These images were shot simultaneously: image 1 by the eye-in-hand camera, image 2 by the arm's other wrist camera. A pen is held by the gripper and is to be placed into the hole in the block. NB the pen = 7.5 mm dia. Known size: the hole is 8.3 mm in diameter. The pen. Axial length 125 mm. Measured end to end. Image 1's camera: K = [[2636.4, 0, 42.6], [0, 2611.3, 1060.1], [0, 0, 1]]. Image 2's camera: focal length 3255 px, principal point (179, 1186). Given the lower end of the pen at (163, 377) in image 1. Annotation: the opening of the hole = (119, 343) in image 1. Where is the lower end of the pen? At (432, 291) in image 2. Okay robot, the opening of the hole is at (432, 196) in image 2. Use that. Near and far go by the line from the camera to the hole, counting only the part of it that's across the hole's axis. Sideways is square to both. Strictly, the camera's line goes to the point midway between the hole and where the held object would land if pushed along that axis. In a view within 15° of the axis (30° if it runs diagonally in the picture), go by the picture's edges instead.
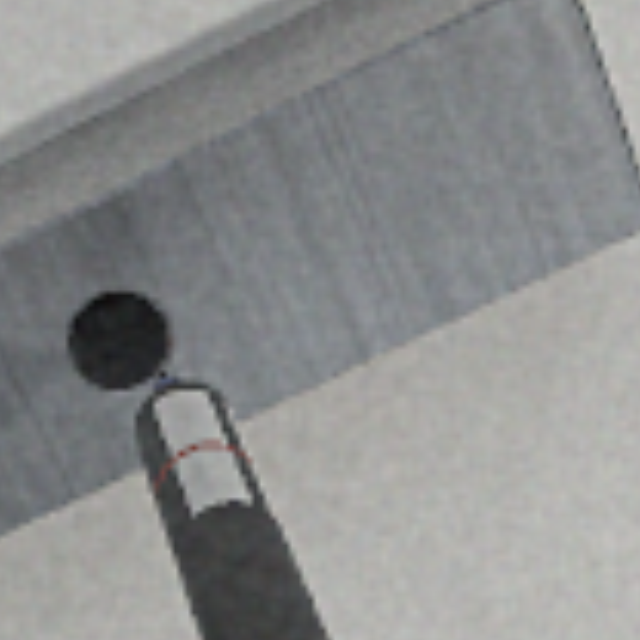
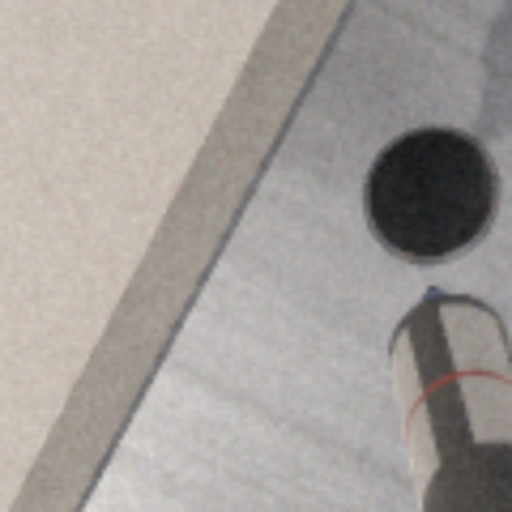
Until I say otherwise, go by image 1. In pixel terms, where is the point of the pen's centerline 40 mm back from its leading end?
(237, 570)
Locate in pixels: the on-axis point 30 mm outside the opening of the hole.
(153, 467)
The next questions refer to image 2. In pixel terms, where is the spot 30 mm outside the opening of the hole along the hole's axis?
(486, 340)
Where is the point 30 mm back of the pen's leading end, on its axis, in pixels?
(478, 460)
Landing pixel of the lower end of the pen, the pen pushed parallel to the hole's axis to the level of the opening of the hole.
(411, 232)
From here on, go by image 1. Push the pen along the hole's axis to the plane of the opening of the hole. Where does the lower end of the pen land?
(148, 328)
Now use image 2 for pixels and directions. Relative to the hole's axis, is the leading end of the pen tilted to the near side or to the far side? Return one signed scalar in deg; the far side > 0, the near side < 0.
0.0
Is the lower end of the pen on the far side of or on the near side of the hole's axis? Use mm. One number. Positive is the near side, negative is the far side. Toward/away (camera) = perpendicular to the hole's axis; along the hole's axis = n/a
-2
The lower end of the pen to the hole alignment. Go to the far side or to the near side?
Near side
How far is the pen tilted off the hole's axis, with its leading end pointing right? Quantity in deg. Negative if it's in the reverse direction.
1.4
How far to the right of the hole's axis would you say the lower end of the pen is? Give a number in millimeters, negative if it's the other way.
-2
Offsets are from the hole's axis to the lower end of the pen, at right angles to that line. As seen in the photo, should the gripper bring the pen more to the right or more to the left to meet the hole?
It should bring it more to the right.
